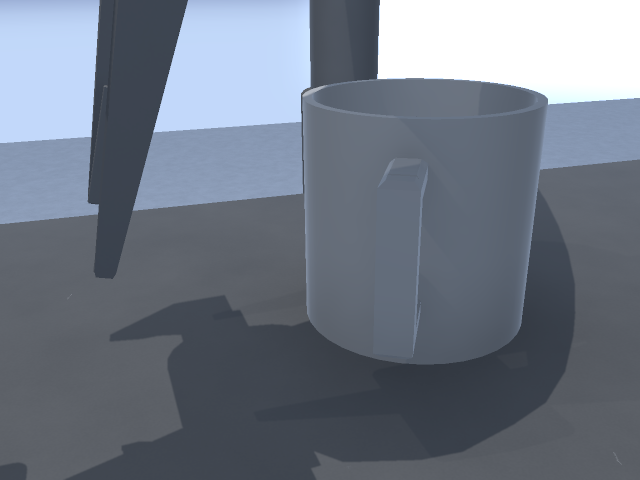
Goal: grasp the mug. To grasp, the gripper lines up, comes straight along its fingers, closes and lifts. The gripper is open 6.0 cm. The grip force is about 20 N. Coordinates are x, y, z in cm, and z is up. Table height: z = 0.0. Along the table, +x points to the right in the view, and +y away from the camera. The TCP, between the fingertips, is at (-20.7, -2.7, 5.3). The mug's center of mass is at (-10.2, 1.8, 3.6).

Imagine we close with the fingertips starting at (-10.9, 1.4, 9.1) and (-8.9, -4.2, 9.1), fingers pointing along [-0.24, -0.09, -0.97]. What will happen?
The fingers miss it, and close on air.
